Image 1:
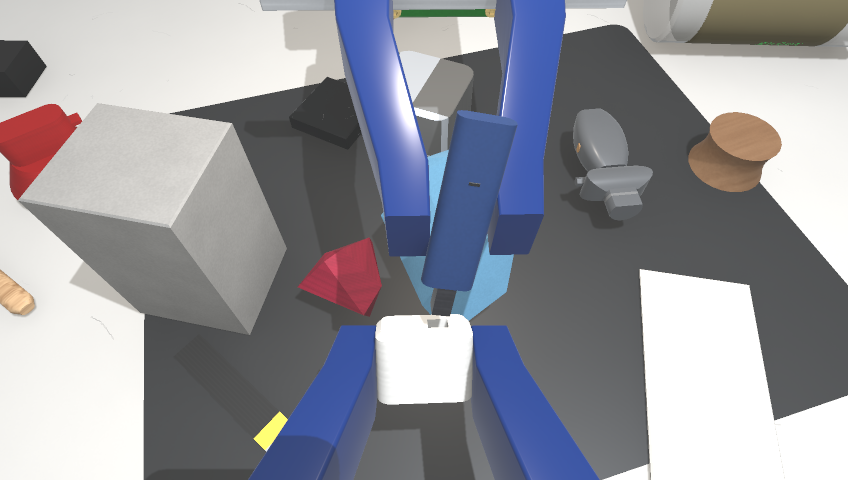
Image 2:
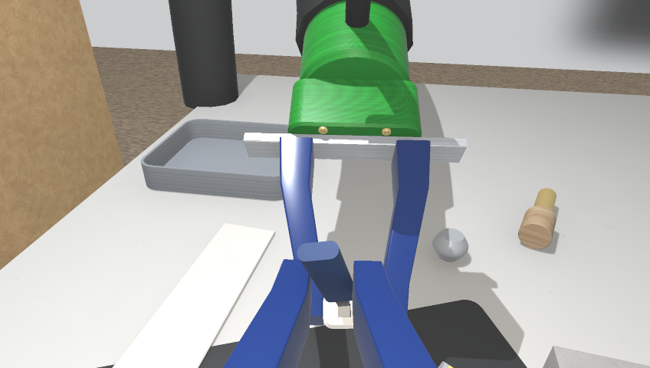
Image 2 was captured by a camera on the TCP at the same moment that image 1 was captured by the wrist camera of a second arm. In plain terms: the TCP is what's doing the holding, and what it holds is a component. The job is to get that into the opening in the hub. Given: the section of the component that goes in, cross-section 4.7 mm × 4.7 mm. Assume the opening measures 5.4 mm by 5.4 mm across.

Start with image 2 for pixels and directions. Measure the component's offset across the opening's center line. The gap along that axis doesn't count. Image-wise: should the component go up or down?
Down
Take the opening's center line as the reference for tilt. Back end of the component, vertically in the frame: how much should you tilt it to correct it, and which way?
15°, down
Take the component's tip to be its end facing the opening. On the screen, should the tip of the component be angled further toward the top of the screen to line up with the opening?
Yes
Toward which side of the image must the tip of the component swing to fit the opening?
Left
